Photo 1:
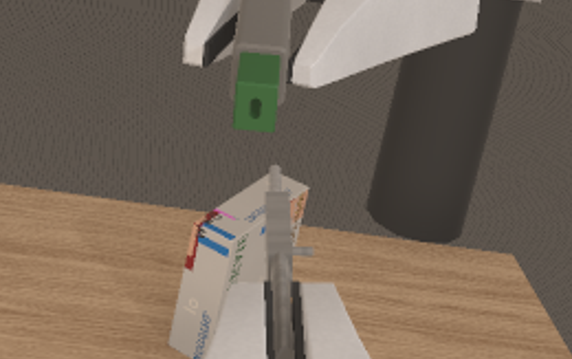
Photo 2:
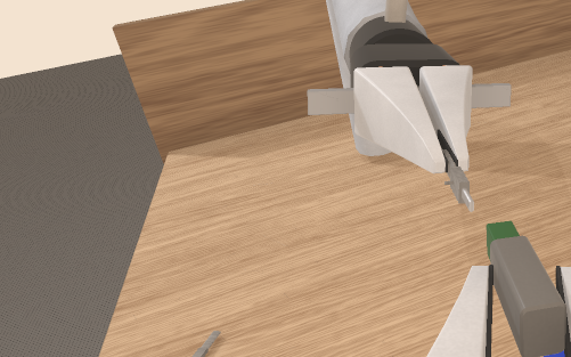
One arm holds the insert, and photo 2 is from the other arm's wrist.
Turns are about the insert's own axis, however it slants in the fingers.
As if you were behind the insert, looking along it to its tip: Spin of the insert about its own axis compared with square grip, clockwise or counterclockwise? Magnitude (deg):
0 degrees
